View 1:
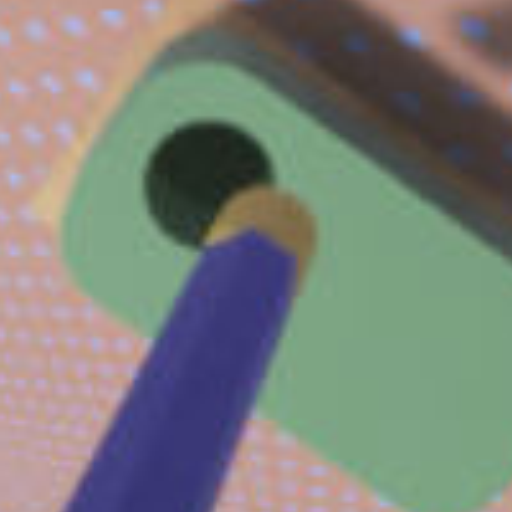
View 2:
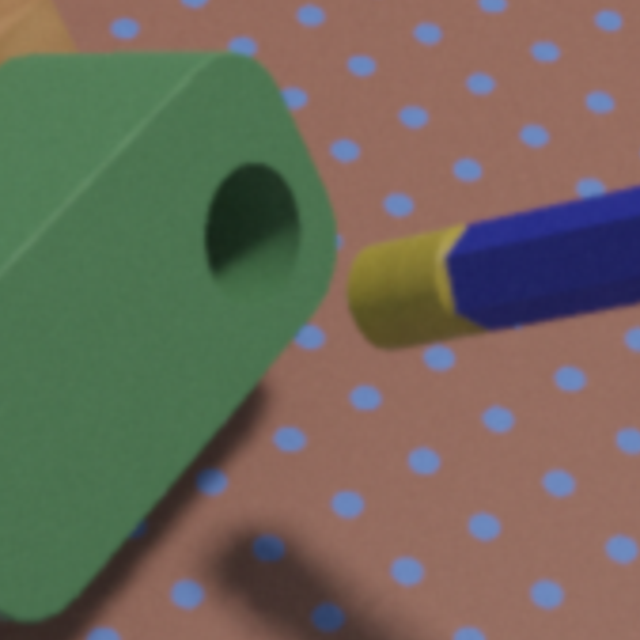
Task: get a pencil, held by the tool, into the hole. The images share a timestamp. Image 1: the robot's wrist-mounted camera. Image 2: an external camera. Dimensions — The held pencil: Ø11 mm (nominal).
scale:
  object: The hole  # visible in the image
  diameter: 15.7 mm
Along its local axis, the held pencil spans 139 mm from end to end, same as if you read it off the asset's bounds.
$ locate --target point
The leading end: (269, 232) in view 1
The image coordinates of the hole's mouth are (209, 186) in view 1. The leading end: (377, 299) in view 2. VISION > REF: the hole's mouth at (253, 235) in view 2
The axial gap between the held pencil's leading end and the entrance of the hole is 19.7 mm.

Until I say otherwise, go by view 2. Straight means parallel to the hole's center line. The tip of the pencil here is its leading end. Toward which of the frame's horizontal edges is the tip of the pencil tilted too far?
Toward the bottom edge

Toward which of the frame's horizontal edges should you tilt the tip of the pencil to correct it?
Toward the top edge

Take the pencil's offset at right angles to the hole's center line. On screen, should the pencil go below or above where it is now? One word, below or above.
above

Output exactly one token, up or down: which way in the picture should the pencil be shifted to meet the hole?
up

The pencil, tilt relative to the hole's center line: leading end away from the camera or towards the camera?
away

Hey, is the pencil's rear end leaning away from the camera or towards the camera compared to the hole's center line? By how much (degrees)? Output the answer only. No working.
towards, 4°

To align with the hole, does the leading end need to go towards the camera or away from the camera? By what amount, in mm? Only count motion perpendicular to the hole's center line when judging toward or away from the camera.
away, 3 mm
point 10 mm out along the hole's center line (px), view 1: (208, 203)
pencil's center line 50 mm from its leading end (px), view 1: (180, 426)
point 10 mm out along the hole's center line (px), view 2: (325, 237)
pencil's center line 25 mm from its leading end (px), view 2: (567, 260)
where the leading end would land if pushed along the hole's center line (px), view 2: (232, 290)
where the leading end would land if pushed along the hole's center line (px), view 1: (265, 196)
